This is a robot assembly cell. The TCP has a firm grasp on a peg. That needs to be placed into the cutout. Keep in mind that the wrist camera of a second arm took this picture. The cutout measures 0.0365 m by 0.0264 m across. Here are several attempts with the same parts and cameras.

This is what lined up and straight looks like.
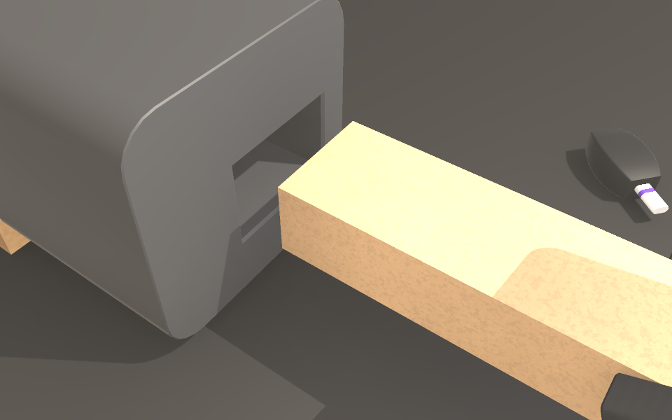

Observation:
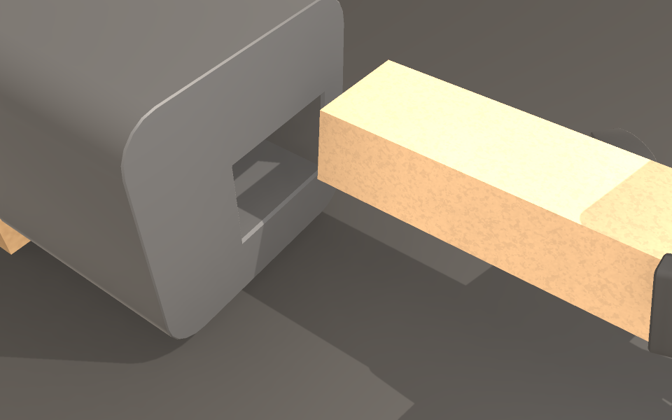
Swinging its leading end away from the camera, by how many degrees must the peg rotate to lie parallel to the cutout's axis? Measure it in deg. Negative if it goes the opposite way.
0
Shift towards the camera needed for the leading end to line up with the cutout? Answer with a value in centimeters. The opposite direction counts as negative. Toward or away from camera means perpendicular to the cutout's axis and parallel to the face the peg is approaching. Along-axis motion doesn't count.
0.6
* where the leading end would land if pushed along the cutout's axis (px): (323, 105)

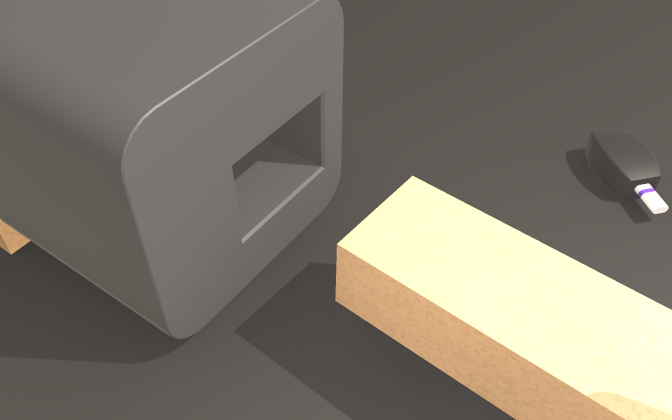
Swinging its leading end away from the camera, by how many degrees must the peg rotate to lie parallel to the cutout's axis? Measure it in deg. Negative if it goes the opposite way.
-2
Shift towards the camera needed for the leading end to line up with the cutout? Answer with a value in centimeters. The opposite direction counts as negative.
0.7
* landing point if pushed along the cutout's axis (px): (284, 191)

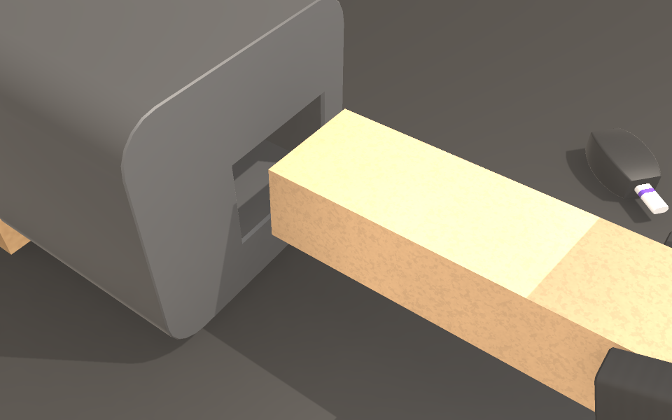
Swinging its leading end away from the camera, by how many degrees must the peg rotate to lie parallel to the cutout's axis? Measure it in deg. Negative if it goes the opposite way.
0
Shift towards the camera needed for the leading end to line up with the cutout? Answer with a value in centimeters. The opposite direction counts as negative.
-0.2
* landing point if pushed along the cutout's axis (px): (283, 158)

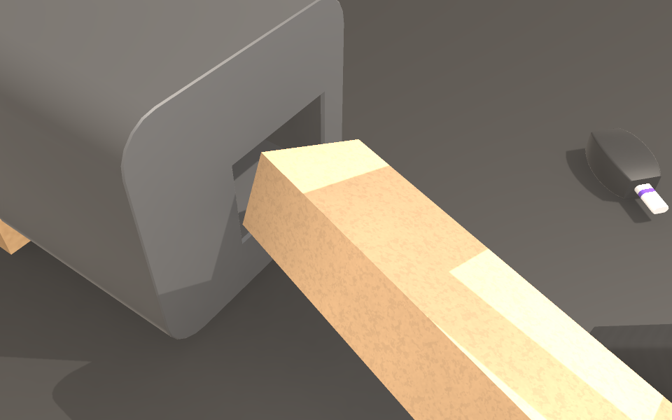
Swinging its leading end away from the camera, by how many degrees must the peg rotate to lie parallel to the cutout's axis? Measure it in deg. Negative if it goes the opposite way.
-11
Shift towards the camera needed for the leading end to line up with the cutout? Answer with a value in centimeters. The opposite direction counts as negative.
-0.3
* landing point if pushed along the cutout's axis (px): (277, 168)

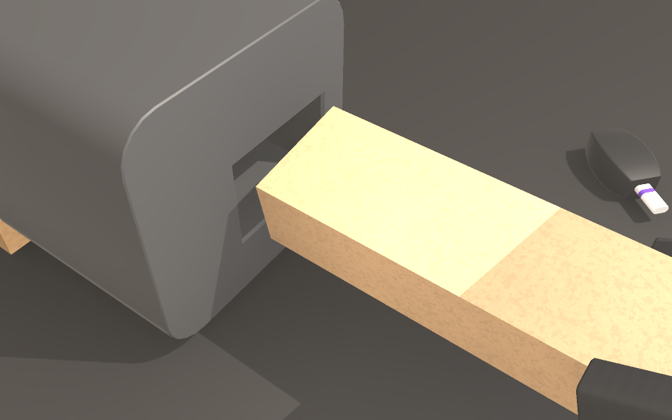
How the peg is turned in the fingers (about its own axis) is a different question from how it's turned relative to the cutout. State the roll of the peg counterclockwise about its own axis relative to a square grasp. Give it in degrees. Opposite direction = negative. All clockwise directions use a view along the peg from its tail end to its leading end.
17
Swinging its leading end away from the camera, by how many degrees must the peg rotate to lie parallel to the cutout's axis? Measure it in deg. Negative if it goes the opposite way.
-1
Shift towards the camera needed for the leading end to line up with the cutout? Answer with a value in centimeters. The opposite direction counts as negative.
-0.2
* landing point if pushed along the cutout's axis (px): (281, 162)

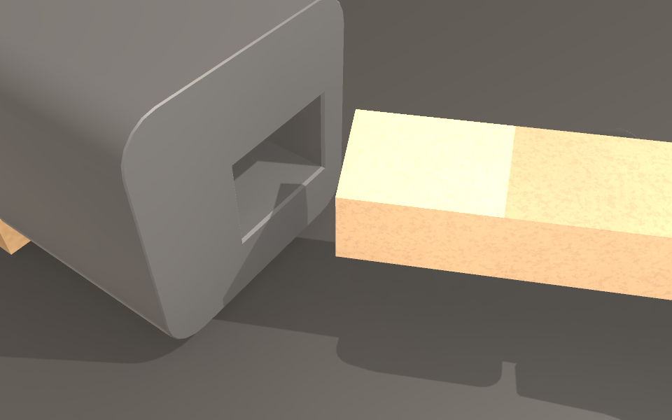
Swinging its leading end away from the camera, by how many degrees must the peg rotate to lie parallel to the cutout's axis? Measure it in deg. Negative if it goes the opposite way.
18
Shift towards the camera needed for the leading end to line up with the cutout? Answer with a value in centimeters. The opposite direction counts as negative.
-0.2
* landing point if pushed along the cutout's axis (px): (287, 153)

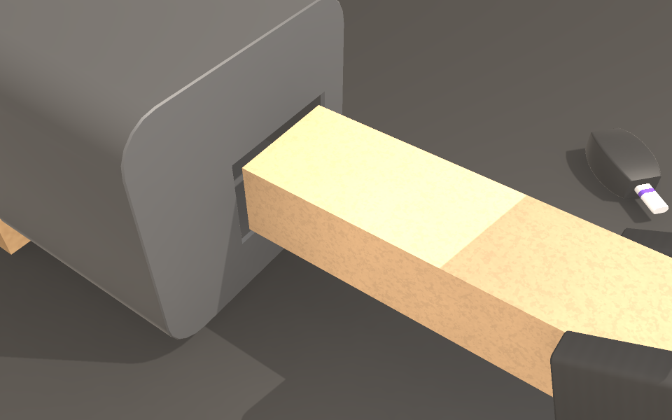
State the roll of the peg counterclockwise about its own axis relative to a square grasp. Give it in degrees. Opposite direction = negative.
11
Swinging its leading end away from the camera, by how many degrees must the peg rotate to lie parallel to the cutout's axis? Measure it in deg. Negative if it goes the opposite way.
0
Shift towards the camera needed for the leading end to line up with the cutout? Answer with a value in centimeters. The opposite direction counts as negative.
0.0
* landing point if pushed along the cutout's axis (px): (283, 166)
